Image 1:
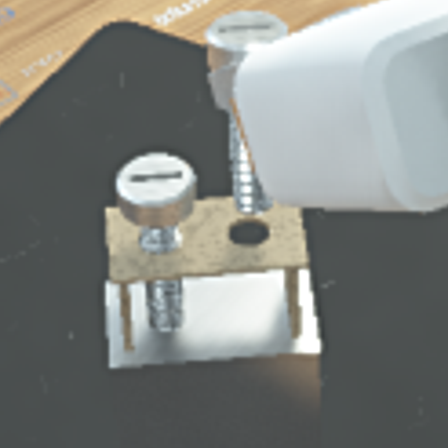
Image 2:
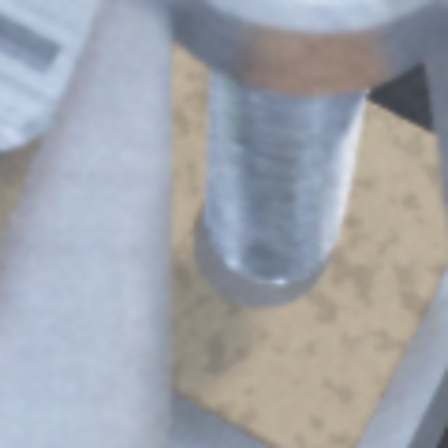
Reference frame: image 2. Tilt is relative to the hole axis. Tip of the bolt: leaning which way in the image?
Left
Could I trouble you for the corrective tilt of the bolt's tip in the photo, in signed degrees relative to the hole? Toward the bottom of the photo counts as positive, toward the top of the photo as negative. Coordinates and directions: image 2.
-8°
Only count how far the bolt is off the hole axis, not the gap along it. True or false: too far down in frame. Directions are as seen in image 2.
True
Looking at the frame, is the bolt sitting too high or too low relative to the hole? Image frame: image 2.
Too low
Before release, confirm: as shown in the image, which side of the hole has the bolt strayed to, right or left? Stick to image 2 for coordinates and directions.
Right
